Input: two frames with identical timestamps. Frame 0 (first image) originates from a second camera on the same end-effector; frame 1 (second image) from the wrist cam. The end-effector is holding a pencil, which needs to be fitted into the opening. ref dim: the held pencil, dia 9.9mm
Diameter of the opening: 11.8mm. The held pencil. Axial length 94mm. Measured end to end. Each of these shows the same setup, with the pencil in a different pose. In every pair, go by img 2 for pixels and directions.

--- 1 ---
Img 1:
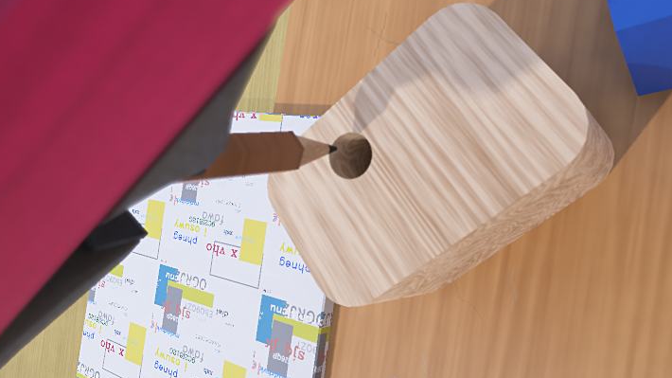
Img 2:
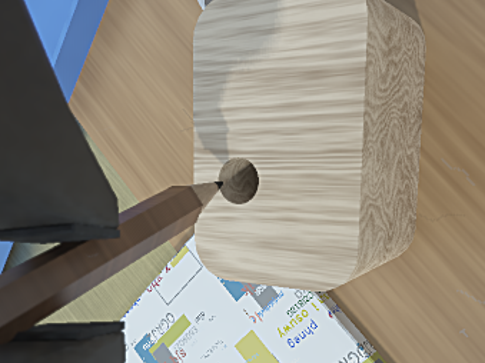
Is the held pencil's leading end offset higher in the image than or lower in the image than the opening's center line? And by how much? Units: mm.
Lower, 0.1 mm
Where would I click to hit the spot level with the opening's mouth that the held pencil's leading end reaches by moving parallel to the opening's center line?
(232, 182)
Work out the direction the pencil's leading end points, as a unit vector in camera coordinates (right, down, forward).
[0.55, -0.38, 0.75]
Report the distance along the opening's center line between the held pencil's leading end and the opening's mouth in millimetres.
5.3 mm

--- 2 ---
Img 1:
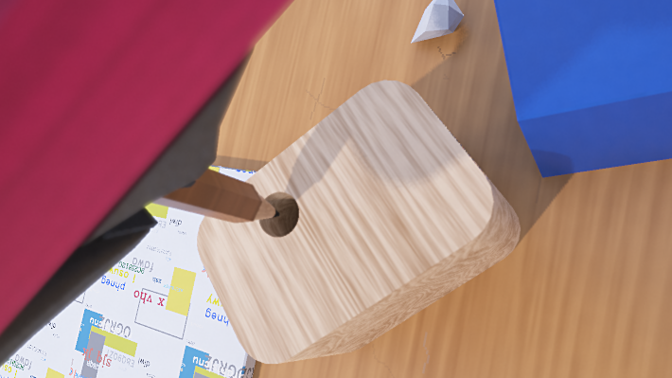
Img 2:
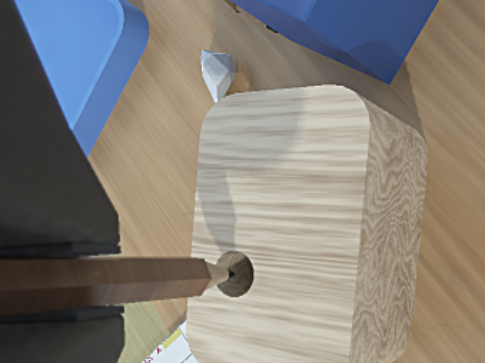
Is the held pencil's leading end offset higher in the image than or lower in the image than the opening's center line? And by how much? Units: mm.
0.0 mm
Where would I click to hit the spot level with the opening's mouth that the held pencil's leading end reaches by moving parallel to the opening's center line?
(233, 274)
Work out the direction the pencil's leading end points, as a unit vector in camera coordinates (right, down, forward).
[0.61, -0.01, 0.80]
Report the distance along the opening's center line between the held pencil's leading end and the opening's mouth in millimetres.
0.1 mm

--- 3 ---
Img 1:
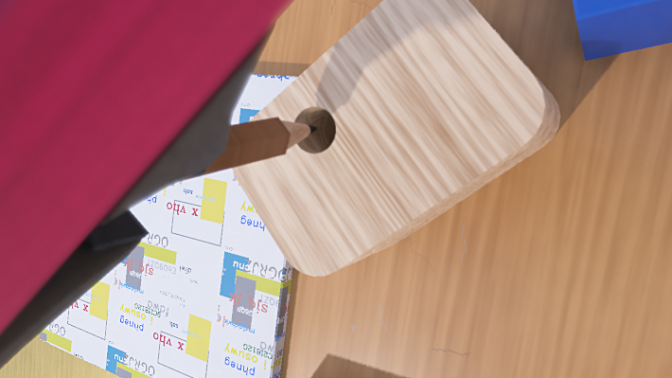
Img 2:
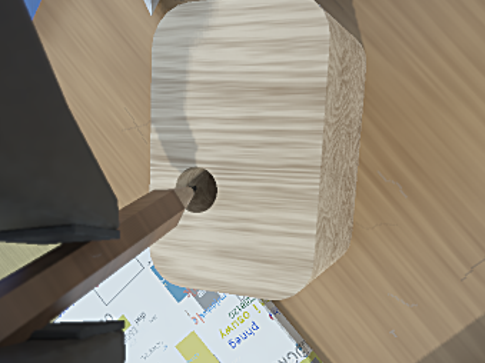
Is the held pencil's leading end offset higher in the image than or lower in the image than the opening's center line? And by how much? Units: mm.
Higher, 0.6 mm
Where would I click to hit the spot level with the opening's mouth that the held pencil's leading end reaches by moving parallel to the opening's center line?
(195, 187)
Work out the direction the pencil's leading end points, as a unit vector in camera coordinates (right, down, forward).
[0.43, -0.37, 0.83]
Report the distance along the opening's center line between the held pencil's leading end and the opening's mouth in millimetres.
0.2 mm

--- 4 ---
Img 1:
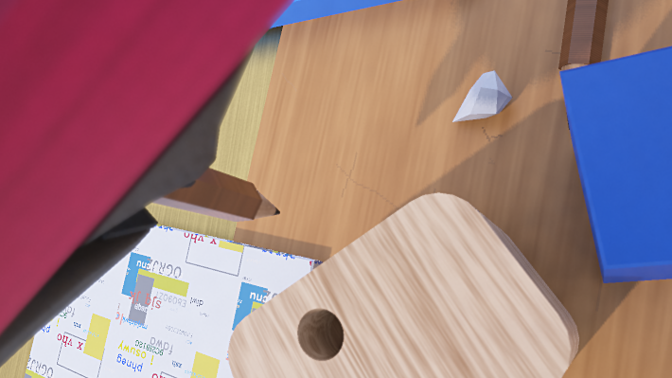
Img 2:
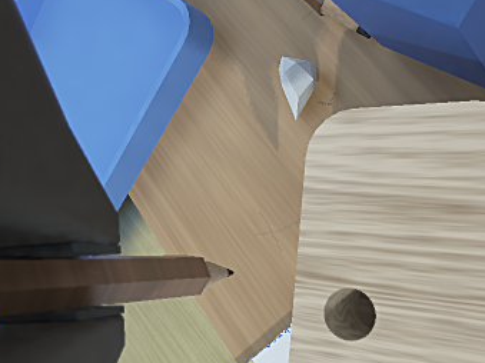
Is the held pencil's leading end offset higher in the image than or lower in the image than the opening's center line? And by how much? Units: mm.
Higher, 12.9 mm
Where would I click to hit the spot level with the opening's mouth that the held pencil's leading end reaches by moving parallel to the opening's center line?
(232, 272)
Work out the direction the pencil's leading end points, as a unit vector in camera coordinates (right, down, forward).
[0.60, -0.01, 0.80]
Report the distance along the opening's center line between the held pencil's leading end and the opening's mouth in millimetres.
0.2 mm

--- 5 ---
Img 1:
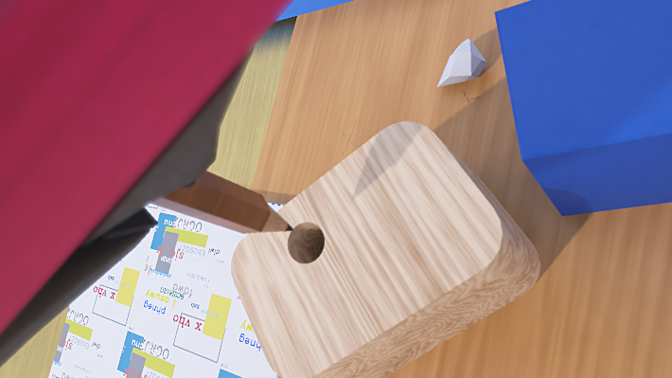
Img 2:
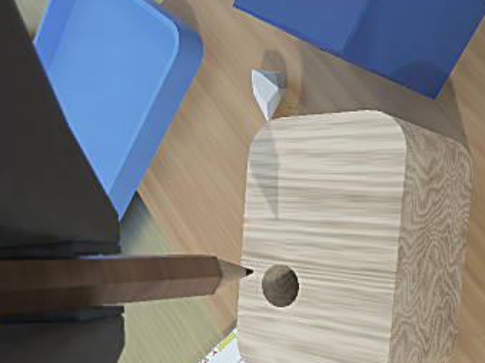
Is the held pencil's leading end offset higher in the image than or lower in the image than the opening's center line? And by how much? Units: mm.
Higher, 4.2 mm
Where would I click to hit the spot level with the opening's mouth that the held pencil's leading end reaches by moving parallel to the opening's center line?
(290, 269)
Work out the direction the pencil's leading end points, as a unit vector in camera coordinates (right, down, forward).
[0.69, -0.02, 0.73]
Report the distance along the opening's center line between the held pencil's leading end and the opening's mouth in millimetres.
17.4 mm

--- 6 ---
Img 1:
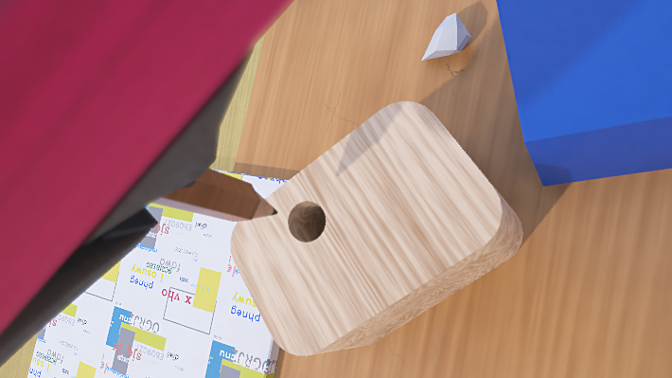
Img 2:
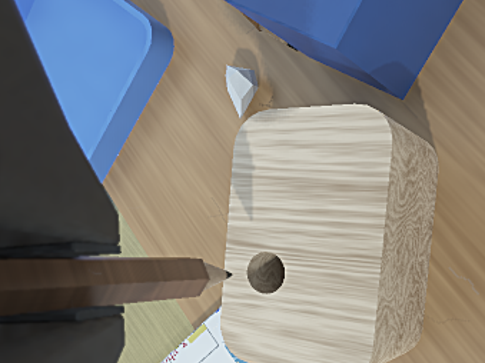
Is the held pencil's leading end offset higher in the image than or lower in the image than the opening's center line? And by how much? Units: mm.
0.0 mm
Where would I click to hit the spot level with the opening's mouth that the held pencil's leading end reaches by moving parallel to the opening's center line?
(265, 272)
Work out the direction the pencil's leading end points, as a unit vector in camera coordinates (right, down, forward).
[0.59, 0.00, 0.80]
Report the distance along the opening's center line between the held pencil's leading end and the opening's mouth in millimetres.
19.0 mm
